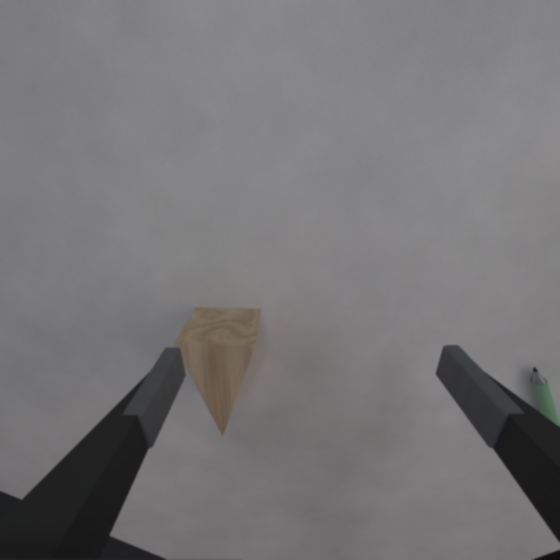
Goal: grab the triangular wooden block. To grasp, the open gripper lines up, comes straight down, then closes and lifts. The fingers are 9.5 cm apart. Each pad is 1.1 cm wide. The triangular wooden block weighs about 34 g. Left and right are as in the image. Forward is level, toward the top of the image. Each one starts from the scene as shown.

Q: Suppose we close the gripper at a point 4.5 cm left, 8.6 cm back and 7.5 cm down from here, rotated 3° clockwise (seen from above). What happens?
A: A finger hits the table on the way in.

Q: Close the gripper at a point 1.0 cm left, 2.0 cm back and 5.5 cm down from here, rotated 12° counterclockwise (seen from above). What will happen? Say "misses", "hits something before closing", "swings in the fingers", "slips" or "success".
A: hits something before closing

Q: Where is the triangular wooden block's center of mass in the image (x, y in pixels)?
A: (224, 356)

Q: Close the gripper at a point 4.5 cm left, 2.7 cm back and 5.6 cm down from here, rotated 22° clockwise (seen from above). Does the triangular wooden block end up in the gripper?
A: Yes.

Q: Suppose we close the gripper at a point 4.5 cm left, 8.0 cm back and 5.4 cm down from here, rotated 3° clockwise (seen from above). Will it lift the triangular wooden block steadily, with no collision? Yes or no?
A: Yes

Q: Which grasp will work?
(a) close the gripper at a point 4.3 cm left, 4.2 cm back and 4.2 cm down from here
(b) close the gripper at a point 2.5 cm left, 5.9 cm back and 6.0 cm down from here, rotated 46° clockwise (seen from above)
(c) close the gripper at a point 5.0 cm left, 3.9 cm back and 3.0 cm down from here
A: (a)

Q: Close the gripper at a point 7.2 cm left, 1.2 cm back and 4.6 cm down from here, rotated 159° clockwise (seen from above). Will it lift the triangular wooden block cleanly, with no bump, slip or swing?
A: No.

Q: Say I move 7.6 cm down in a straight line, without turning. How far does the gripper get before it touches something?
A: About 7.0 cm

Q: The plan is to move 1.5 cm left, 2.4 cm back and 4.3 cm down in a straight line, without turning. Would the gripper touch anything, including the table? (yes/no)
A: yes
